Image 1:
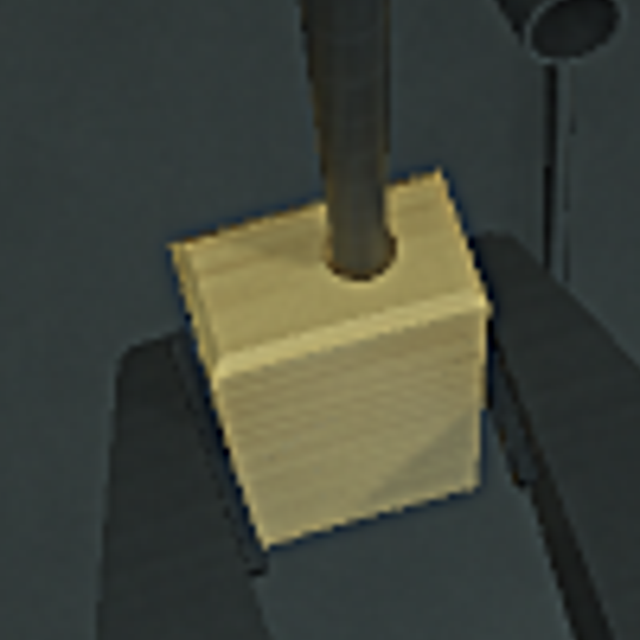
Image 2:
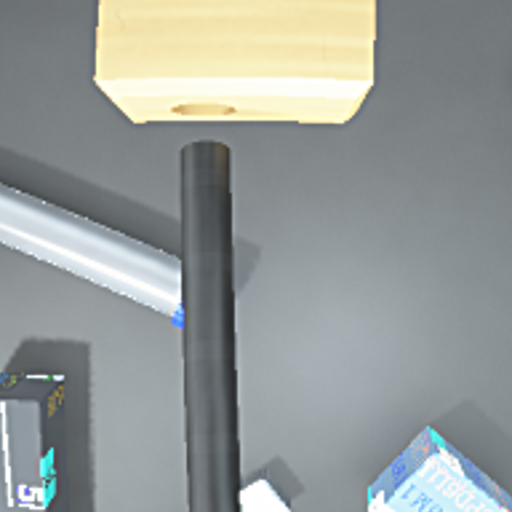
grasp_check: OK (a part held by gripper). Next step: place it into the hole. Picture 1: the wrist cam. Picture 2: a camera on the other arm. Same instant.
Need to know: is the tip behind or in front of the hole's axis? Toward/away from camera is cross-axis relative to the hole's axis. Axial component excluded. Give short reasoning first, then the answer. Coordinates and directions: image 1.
Image 1: tip at (359, 243), hole at (359, 249)
Image 2: tip at (205, 151), hole at (203, 109)
Let g be the gap along the axis, d the offset away from image 1's camera, and s the offset to the right in image 1
s ≈ 0.0 mm
In image 1 it looks 0.5 mm out along the axis: 0.48 g + 0.88 d = 0.5
In image 2 it looks 4.3 mm out along the axis: 0.98 g + 0.21 d - 0.03 s = 4.3
Solving: g = 4.8 mm, d = -2.1 mm
So: in front

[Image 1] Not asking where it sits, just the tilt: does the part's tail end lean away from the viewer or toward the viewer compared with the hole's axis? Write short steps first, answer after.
If it were straight, the part would be seen about 29° from end-on
It's seen about 13° from end-on
Its tail end leans 29 - 13 = 16° toward the viewer, so its tip points away from the viewer
So: toward

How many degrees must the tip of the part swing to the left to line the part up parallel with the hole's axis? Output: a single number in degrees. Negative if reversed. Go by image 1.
0
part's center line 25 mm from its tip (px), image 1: (354, 173)
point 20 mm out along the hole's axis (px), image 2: (199, 297)
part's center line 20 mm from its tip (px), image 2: (209, 341)
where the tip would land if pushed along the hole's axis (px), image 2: (206, 105)
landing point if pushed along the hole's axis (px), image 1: (361, 268)

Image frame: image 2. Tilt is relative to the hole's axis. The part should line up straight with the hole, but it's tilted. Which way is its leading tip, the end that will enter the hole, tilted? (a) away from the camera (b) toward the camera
a

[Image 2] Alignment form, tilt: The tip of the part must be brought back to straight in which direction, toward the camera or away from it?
The tip must be brought back 16° toward the camera.
